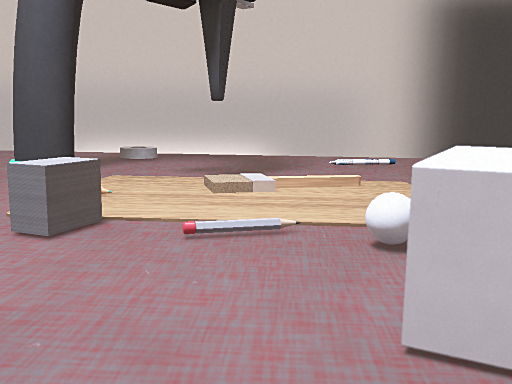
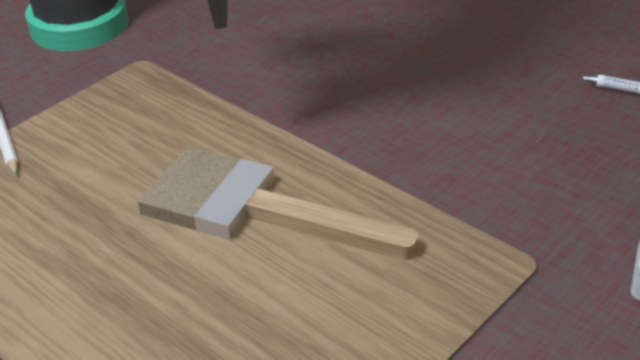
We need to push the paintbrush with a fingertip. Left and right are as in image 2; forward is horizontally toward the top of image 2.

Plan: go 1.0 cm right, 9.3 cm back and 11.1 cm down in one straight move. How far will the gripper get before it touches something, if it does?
About 11.7 cm
